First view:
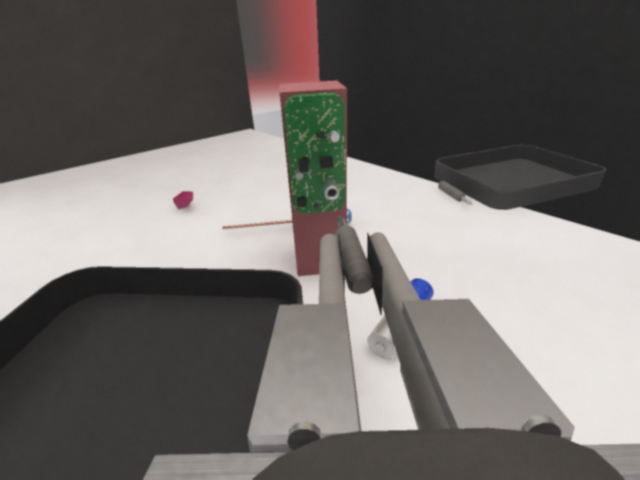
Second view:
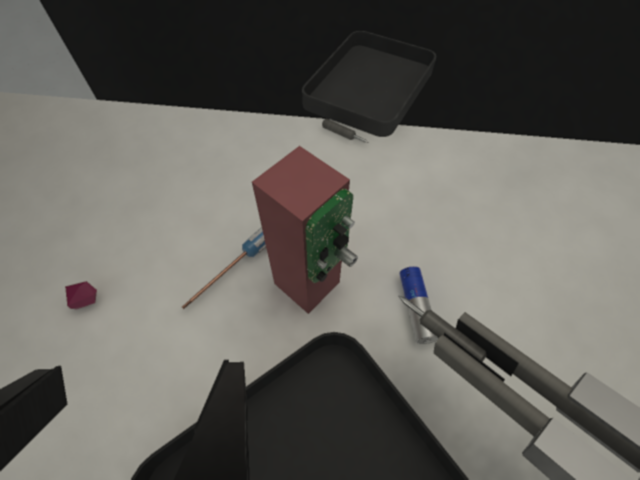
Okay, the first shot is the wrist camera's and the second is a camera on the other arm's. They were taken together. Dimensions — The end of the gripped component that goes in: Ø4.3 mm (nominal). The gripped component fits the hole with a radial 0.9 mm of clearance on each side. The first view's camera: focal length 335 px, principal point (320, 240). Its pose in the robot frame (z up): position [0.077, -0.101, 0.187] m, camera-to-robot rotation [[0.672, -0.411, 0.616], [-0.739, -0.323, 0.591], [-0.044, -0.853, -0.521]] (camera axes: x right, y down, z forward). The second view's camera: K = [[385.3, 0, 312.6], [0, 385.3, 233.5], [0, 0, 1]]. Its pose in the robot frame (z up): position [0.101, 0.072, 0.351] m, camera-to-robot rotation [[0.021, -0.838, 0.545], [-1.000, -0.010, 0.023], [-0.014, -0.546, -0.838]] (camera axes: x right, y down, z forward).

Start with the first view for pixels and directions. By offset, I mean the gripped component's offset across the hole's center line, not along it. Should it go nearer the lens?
No
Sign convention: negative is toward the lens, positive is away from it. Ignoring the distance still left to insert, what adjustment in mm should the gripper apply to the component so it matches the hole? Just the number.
3.4
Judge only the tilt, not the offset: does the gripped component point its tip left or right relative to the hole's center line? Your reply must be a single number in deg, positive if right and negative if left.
0
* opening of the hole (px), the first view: (332, 193)
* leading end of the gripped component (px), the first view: (339, 216)
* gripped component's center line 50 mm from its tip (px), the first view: (354, 262)
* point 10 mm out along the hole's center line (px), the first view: (334, 199)
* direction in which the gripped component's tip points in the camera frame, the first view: [-0.10, -0.51, 0.85]
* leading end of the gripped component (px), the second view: (398, 295)
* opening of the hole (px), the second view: (354, 261)
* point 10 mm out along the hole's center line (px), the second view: (364, 269)
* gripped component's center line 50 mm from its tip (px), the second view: (458, 342)
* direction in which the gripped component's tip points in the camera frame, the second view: [-0.73, -0.57, 0.38]
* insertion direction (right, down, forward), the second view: [-0.73, -0.57, 0.38]
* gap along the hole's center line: 42.2 mm
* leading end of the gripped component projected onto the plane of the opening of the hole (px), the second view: (353, 260)
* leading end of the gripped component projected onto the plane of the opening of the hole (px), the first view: (330, 189)
